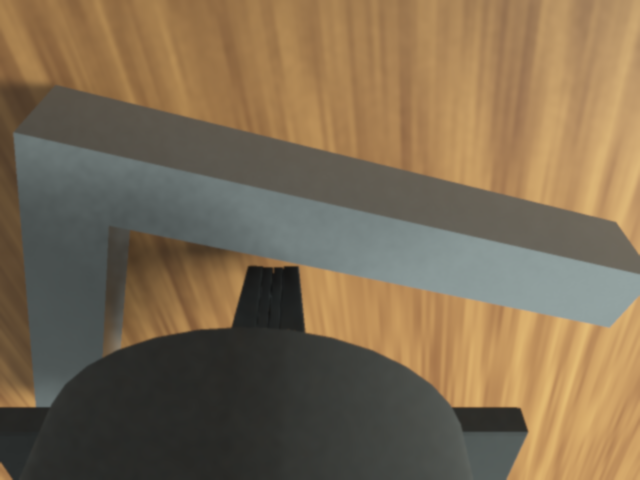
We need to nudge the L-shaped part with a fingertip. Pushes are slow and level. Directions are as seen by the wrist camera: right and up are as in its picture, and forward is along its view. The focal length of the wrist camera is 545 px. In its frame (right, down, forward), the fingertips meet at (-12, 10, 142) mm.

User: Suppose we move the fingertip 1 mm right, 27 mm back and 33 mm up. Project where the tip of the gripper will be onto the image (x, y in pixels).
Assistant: (270, 129)

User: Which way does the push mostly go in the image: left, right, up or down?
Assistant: up

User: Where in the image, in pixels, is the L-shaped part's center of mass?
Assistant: (232, 263)

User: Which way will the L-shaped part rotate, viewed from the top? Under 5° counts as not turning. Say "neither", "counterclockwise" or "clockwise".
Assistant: counterclockwise

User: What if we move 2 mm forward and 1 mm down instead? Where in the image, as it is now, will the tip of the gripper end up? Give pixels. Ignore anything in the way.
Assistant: (274, 280)

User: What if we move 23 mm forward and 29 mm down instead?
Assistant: (280, 369)
